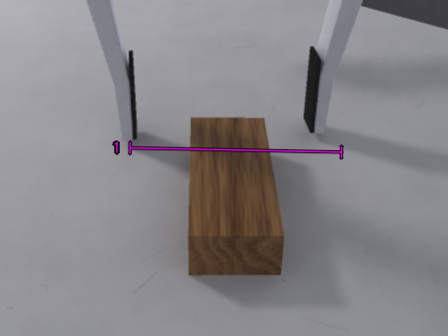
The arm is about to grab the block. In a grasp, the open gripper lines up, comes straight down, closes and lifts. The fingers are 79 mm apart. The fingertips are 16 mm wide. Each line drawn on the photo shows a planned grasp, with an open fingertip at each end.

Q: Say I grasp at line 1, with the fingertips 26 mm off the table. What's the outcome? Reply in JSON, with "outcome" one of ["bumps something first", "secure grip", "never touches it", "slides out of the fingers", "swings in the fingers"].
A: {"outcome": "never touches it"}
